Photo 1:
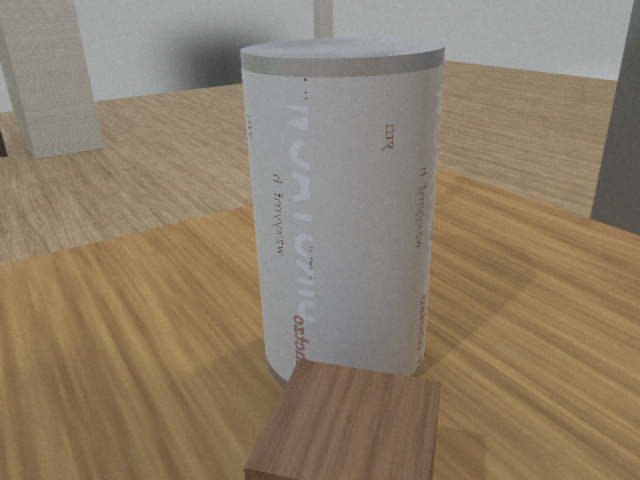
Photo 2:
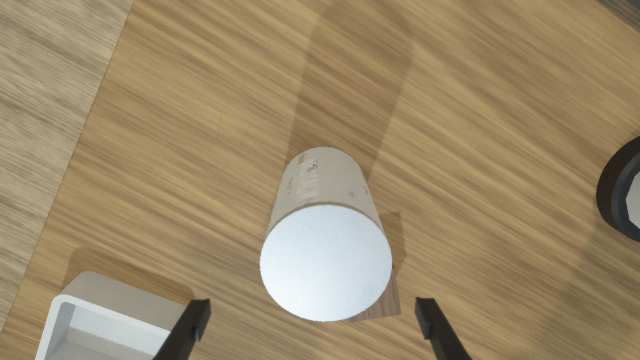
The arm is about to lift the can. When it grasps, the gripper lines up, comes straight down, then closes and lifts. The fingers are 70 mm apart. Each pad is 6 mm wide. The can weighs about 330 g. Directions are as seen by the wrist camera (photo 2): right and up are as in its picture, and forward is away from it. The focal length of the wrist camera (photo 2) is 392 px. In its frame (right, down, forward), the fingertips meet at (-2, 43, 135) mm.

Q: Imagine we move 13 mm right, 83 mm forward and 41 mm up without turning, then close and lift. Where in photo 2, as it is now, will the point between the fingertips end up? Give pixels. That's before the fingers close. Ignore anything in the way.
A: (339, 182)

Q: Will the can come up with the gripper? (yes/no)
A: no
